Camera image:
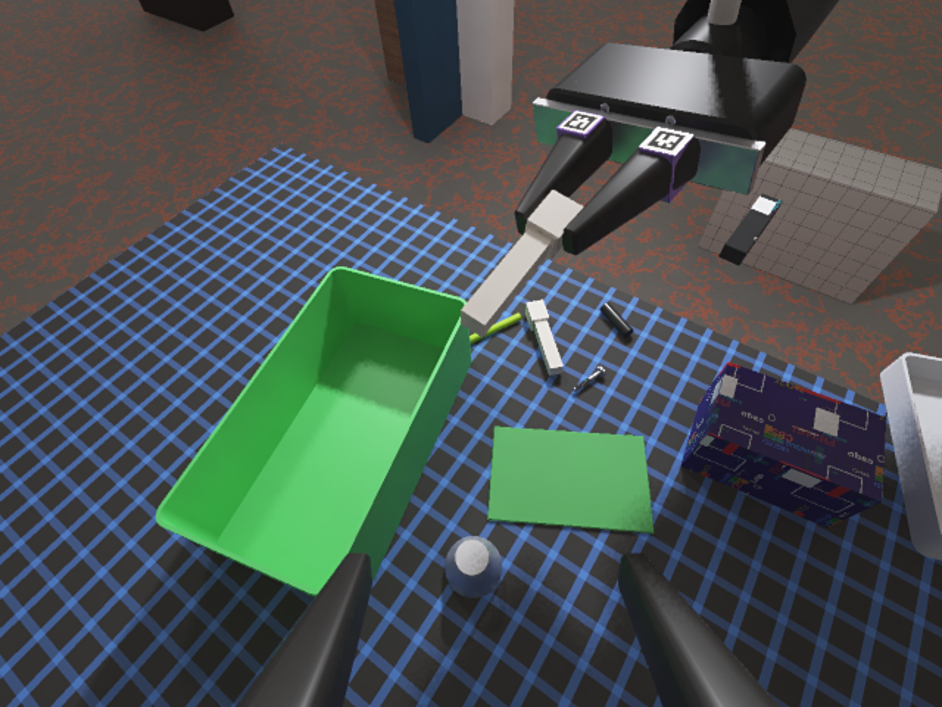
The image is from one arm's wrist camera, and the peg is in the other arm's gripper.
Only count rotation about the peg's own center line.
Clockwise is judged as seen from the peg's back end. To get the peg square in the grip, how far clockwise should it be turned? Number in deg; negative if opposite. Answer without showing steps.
19.8
